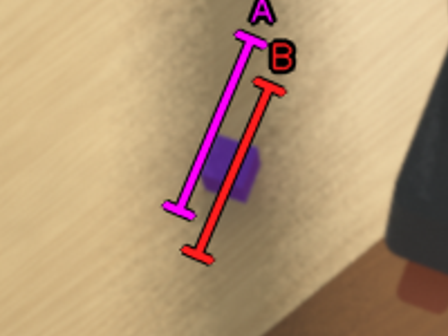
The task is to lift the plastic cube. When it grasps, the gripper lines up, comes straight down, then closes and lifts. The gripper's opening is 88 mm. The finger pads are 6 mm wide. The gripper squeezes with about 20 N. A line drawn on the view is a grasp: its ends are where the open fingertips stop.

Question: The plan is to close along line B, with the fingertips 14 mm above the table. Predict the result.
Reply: It's held firmly, and lifts cleanly.
